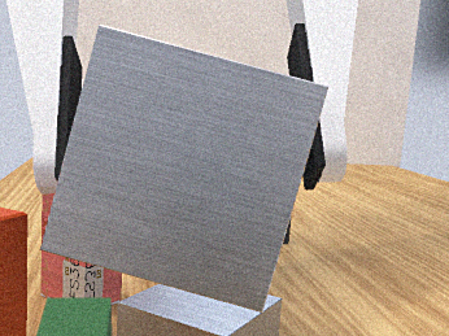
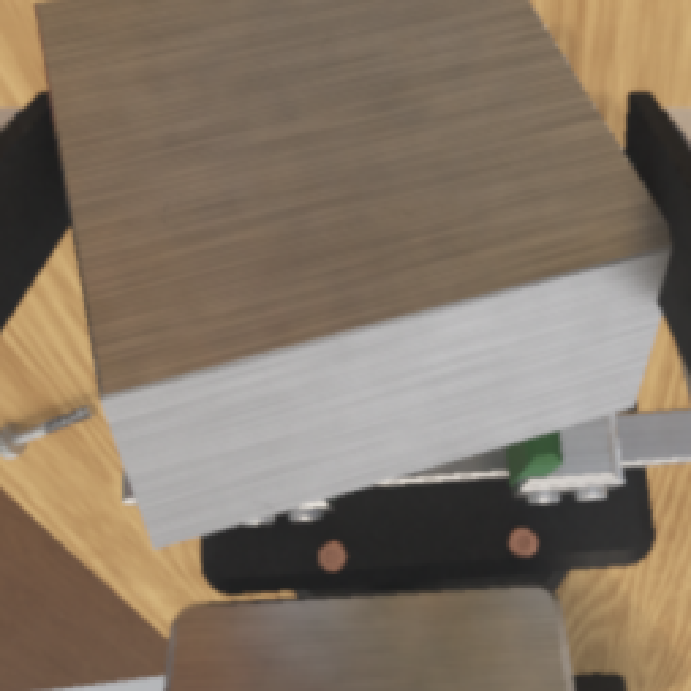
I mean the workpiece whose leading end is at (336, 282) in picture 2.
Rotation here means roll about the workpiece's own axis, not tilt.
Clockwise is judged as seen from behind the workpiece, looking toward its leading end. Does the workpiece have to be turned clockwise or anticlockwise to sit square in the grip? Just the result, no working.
Clockwise

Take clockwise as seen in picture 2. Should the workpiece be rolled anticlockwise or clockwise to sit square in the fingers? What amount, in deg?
Clockwise, 18°

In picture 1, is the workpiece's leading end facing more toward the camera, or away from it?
Toward
